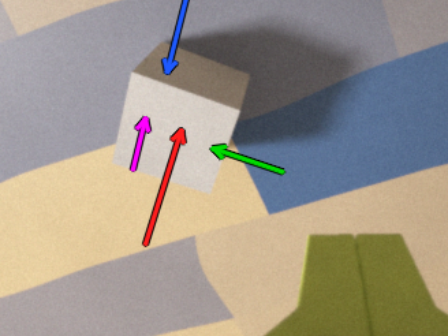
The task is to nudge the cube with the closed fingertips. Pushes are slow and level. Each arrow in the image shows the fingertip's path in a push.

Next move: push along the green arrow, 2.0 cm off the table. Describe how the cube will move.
It slides, and turns clockwise by about 15° (seen from above).
